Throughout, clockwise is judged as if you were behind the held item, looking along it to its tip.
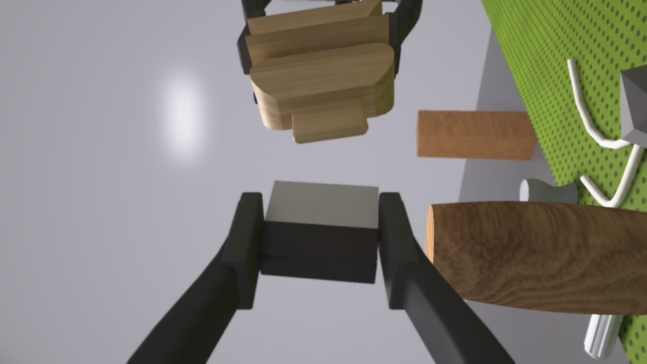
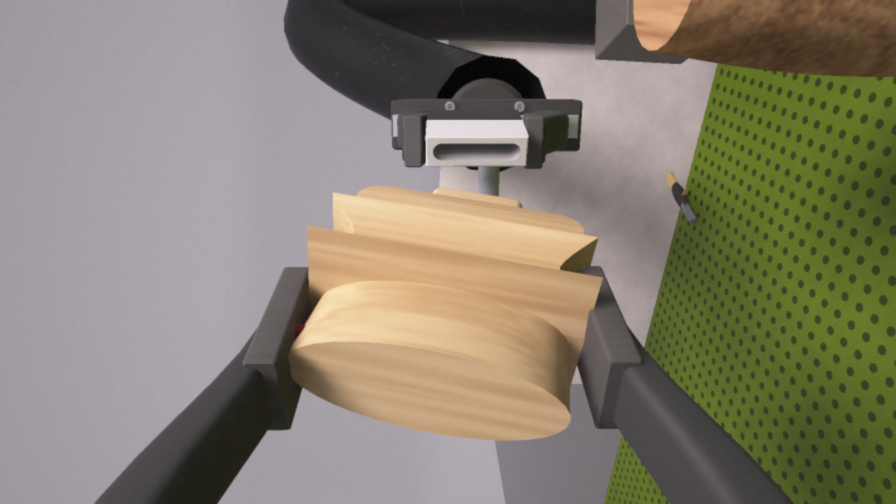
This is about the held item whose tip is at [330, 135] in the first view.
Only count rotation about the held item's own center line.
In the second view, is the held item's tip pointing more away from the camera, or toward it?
away
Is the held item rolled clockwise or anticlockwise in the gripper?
clockwise
